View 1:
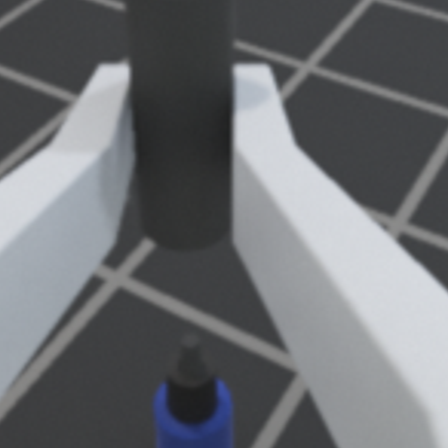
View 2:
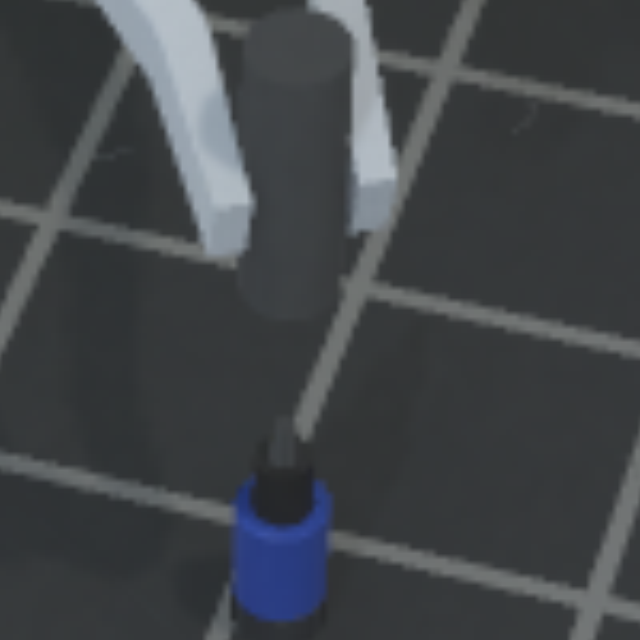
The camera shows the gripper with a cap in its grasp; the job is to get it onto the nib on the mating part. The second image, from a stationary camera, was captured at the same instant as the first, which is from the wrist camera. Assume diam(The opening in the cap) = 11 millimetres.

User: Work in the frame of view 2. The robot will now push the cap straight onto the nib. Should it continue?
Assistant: Yes. It's lined up and straight, so guide it straight on.
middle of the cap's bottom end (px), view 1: [186, 218]
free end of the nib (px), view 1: [190, 340]
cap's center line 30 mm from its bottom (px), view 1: [180, 56]
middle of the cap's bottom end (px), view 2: [290, 283]
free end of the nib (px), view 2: [285, 423]
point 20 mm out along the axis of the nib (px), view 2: [288, 326]
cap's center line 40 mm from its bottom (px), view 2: [297, 68]
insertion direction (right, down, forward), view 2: [0.07, 0.60, 0.80]
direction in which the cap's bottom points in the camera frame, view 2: [0.07, 0.60, 0.80]
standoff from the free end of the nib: 2.9 cm
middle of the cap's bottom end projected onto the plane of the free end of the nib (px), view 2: [285, 423]
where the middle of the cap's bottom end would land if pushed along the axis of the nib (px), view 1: [190, 340]
